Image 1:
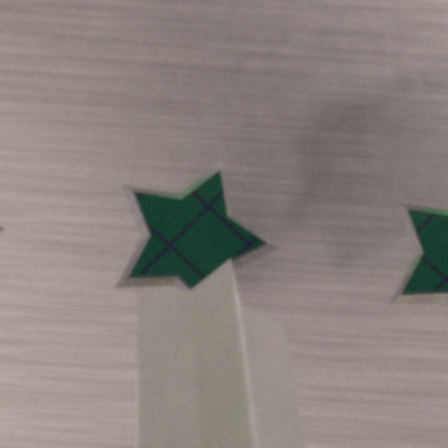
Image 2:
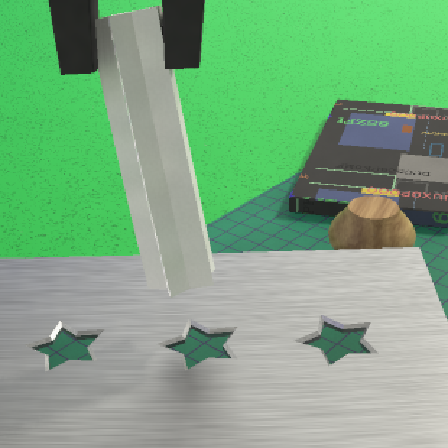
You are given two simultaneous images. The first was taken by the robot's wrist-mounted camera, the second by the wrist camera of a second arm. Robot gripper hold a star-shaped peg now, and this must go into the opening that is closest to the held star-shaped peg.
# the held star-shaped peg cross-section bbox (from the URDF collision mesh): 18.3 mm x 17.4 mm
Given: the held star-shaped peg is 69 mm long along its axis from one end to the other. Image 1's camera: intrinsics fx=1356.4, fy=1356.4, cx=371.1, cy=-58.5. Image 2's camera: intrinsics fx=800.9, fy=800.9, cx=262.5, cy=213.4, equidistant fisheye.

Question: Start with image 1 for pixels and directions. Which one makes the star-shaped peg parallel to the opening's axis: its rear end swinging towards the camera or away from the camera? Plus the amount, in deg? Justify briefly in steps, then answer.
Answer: Tip at [203, 326]
20 mm back along its center line: [211, 434]
If it were straight, that would be at [183, 400]
The difference has a component of 27.9 px away from the camera
At about 9.12 px/mm, that's 27.9 / 9.12 = 3.1 mm
Its rear end leans asin(3.1 / 20) = 9° that way, so its tip points towards the camera
=> 9° towards

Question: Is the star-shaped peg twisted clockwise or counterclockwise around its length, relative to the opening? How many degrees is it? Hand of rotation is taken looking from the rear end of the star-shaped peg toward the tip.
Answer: 2° counterclockwise

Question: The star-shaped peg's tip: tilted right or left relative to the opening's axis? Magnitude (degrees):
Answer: 11° left

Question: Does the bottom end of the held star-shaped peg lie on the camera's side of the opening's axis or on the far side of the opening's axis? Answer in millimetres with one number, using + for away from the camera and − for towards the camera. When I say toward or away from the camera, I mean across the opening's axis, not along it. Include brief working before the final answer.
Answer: Image 1: tip at [203, 326], opening at [191, 241]
Image 2: tip at [184, 282], opening at [201, 343]
Let g be the gap along the axis, d the offset away from image 1's camera, and s the offset to the right in image 1
s ≈ 4.5 mm
In image 1 it looks 9.0 mm out along the axis: 0.33 g + 0.94 d - 0.03 s = 9.0
In image 2 it looks 15.8 mm out along the axis: 0.8 g + 0.58 d + 0.18 s = 15.8
Solving: g = 15.7 mm, d = 4.2 mm
=> 4.2
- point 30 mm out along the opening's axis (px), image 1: [160, 330]
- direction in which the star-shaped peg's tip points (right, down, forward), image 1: [-0.16, -0.30, 0.94]
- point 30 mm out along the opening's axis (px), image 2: [194, 243]
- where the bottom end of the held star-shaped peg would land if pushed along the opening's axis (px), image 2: [189, 332]
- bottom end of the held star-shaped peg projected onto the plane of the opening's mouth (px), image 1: [215, 280]

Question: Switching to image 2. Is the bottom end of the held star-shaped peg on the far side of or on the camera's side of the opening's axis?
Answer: far side

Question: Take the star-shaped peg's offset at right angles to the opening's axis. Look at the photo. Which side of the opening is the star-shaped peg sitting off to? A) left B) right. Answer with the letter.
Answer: A
